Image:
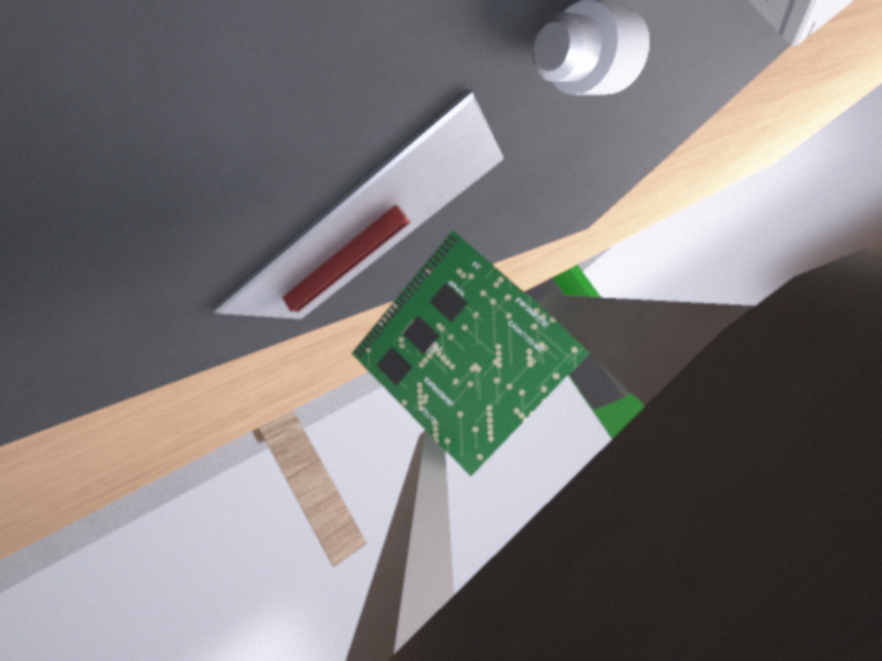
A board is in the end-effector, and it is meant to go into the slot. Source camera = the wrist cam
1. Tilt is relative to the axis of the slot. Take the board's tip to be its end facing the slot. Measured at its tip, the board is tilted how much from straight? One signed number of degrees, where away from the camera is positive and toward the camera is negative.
+4°
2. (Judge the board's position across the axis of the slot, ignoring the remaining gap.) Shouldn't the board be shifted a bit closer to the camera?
No
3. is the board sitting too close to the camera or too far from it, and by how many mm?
too close to the camera, 18.3 mm
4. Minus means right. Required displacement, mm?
10.8 mm
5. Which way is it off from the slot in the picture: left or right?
Right
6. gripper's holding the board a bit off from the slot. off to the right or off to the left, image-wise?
to the right
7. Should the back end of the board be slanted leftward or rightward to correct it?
It should be slanted leftward.
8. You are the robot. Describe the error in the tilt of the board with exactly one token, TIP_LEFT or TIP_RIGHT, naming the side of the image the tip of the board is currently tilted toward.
TIP_LEFT
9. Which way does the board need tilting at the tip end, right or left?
Right
